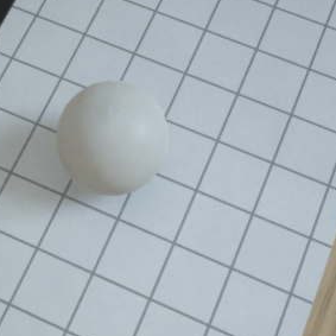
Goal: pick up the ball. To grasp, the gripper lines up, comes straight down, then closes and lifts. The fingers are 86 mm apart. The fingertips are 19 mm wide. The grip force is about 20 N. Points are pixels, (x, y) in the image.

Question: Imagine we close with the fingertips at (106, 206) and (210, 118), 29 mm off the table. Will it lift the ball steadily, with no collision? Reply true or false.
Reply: false
